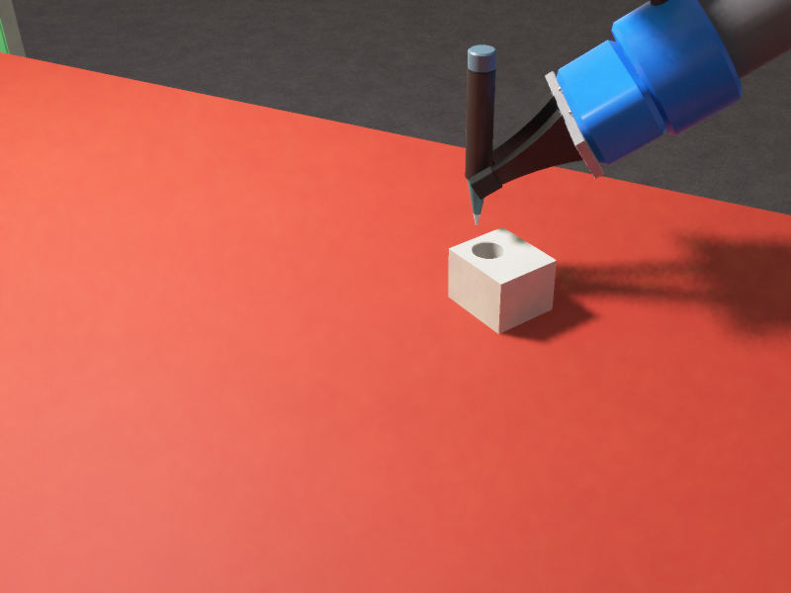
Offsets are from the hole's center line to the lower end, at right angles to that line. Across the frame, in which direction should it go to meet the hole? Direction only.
right
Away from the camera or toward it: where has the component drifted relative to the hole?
Away from it
